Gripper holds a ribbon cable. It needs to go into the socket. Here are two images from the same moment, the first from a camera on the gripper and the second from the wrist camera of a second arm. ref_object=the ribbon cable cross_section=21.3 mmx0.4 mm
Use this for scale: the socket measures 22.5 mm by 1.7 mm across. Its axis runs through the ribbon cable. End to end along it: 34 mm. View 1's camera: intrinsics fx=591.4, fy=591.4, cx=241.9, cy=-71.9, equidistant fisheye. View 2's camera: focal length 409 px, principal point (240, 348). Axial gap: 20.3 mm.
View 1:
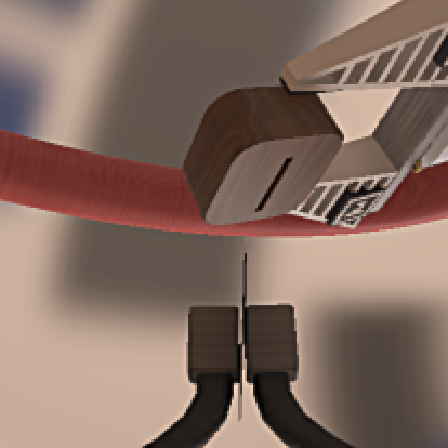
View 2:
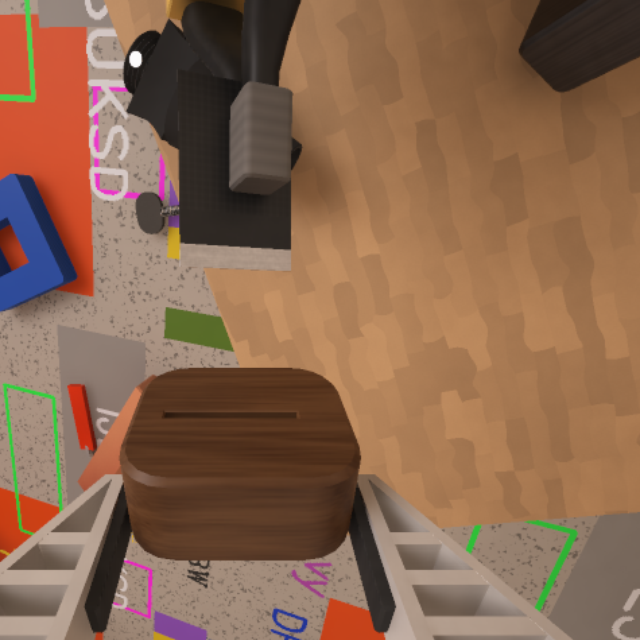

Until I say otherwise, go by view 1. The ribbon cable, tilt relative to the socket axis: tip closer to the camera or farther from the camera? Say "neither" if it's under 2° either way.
farther

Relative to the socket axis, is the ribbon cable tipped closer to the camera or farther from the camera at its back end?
closer

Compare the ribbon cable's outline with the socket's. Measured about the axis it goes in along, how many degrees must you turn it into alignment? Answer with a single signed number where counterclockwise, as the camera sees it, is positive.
-18.6 degrees

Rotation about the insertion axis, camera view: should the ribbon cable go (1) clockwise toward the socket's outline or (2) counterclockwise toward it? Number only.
1

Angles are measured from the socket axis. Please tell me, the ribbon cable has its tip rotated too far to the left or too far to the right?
Too far to the right.

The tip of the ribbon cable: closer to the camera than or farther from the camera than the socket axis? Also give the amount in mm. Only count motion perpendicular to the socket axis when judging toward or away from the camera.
9.9 mm closer

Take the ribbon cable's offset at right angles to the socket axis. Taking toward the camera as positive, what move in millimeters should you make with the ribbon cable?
-9.9 mm

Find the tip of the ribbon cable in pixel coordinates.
(245, 263)

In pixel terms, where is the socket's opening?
(273, 186)

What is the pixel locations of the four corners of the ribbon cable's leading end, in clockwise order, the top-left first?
(245, 238), (247, 238), (246, 285), (244, 285)

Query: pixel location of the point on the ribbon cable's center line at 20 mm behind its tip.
(242, 344)

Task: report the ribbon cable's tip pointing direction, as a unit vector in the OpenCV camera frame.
[0.04, -0.44, 0.90]

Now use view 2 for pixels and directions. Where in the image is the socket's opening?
(231, 414)

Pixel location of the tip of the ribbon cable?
(237, 269)

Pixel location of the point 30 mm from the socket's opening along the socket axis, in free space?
(228, 233)

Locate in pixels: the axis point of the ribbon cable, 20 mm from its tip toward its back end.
(237, 158)

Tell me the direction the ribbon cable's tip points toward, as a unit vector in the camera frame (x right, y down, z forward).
[0.01, 1.00, 0.04]

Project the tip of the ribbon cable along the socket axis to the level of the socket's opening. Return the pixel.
(238, 365)

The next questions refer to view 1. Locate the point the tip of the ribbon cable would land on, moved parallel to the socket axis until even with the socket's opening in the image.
(214, 191)
